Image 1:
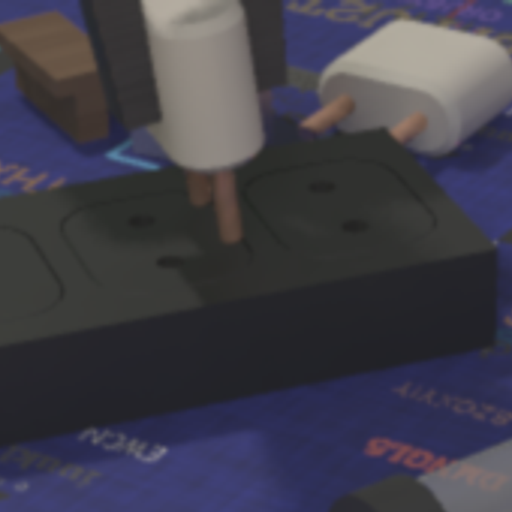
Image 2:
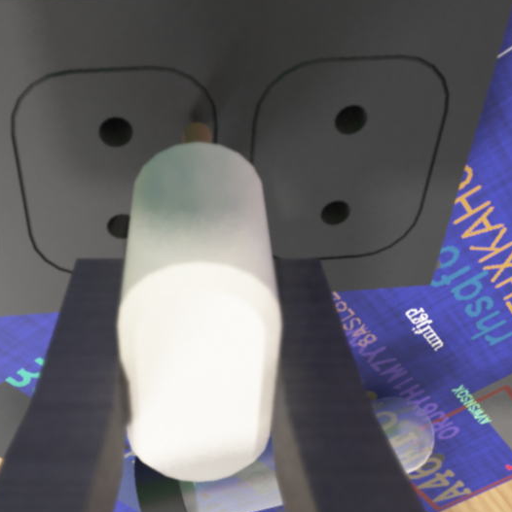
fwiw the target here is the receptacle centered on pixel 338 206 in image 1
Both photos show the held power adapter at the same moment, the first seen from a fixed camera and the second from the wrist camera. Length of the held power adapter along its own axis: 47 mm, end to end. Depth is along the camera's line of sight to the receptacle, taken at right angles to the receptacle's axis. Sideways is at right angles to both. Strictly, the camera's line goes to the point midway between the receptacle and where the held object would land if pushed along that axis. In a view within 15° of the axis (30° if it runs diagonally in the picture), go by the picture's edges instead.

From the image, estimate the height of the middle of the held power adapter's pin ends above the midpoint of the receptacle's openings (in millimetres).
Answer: 2.0
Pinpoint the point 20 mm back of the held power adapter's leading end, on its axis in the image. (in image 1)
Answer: [200, 127]
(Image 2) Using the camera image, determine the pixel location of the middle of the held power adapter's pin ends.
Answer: [196, 183]
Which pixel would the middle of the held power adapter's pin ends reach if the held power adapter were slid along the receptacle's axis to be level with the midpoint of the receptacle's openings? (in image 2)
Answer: [195, 177]
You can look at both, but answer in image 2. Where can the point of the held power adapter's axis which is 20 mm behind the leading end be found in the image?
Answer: [197, 255]
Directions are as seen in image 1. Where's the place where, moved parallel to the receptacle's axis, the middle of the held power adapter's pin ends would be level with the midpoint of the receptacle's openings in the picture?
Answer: [217, 229]
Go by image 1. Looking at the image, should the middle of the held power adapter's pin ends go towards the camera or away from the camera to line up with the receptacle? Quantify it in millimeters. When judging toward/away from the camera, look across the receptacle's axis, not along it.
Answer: 8.4 mm away
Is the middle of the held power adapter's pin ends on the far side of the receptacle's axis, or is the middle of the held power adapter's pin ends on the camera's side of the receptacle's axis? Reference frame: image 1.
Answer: camera's side
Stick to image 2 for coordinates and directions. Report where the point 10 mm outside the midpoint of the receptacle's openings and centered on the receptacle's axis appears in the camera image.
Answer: [359, 201]
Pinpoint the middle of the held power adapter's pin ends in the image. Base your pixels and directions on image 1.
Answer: [216, 220]
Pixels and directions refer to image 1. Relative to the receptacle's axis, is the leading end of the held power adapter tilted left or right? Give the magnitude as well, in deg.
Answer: 7 deg right
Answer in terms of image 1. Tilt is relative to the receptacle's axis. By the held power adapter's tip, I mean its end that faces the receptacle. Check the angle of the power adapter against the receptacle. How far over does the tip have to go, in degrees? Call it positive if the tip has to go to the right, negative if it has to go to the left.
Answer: -7°
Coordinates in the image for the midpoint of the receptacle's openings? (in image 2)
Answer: [342, 168]
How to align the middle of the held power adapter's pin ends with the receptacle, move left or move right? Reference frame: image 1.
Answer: right
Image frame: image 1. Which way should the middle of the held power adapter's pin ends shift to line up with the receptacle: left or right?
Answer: right
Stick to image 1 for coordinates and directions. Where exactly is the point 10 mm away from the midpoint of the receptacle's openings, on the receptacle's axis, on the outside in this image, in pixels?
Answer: [337, 160]
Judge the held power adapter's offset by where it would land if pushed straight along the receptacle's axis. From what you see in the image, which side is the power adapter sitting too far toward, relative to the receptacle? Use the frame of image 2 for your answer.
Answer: The left
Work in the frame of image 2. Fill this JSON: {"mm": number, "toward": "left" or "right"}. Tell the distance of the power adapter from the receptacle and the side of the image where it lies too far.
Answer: {"mm": 24.2, "toward": "left"}
